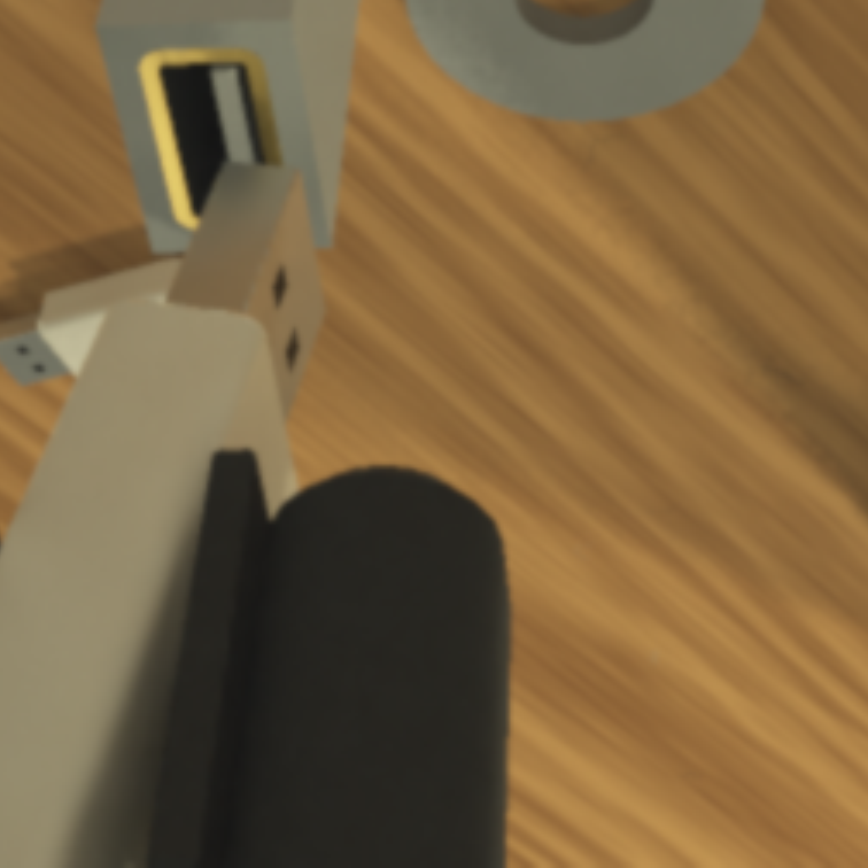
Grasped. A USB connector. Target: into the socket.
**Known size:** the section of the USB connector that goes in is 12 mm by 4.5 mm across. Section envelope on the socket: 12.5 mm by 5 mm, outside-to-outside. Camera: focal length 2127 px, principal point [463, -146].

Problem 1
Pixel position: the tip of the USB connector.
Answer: [276, 235]
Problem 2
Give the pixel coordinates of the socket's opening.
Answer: [218, 142]
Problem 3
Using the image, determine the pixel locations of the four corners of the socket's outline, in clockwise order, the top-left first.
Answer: [156, 63], [245, 60], [276, 216], [192, 218]
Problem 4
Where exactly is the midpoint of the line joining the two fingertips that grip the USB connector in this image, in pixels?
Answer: [122, 551]
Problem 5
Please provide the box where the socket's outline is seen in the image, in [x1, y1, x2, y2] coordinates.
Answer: [156, 60, 276, 218]
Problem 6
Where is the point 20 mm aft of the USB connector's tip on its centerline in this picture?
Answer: [160, 537]
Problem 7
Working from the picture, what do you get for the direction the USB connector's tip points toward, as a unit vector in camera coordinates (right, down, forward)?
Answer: [0.22, -0.61, 0.76]
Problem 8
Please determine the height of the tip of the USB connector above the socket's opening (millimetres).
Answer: 2.7 mm
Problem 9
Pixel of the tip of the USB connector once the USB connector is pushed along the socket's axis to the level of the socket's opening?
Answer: [281, 199]
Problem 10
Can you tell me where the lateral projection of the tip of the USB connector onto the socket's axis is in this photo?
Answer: [212, 177]
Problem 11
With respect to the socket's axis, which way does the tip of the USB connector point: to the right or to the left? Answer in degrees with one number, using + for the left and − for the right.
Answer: -10
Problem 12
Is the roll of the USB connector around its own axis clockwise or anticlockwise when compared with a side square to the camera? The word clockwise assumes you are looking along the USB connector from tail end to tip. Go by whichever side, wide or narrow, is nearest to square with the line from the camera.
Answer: Anticlockwise
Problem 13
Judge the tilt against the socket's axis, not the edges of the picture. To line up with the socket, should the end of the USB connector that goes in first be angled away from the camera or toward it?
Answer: away
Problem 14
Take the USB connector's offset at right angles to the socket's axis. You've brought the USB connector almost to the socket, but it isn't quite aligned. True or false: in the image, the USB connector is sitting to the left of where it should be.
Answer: False
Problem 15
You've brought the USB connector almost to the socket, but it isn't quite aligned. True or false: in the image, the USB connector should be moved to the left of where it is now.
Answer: True
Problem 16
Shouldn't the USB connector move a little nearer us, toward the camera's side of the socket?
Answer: Yes
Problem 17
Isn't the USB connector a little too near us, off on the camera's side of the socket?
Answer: No
